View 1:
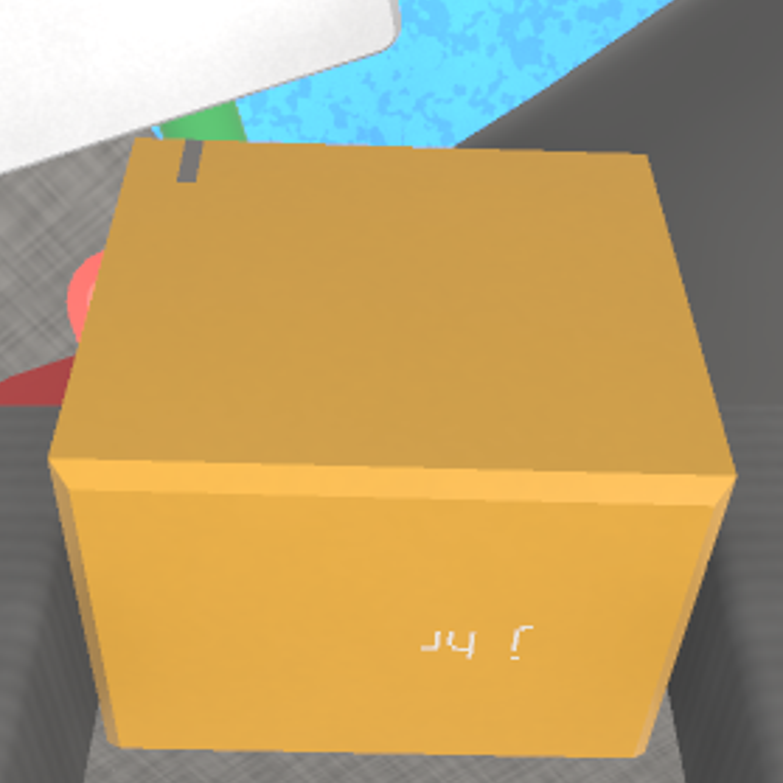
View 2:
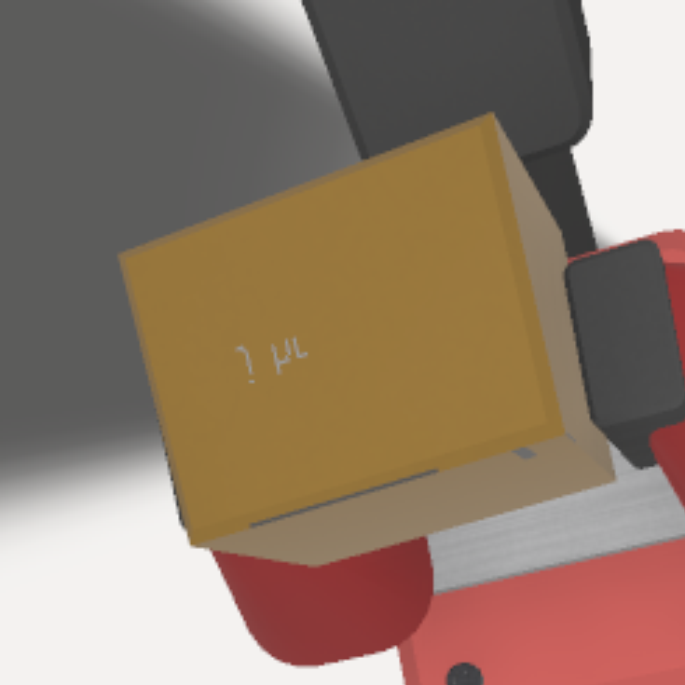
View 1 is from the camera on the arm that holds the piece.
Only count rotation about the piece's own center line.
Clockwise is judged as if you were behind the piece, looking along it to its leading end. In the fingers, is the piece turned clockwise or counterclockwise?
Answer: clockwise
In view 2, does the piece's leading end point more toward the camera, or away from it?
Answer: toward
